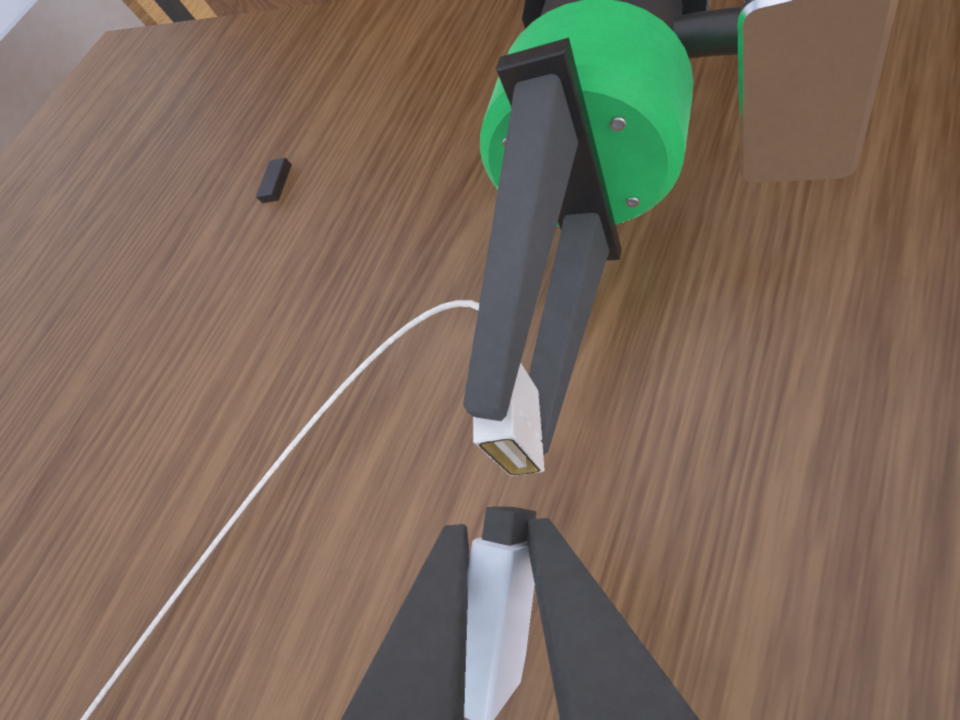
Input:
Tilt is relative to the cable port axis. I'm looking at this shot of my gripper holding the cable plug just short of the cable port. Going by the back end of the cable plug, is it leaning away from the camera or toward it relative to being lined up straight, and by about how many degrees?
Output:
Away from the camera, 18°
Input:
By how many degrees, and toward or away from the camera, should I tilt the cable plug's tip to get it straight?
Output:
18 degrees, away from the camera.
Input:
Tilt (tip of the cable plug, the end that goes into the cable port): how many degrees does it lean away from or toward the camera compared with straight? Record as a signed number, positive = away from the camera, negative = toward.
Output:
-18°
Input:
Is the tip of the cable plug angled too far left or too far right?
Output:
Too far right
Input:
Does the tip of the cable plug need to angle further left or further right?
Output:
Further left
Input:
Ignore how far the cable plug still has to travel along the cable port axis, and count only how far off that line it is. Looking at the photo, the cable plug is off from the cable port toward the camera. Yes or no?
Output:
No
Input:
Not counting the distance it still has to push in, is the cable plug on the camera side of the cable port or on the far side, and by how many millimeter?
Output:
On the far side, 6.0 mm.
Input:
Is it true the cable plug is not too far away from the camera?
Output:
No
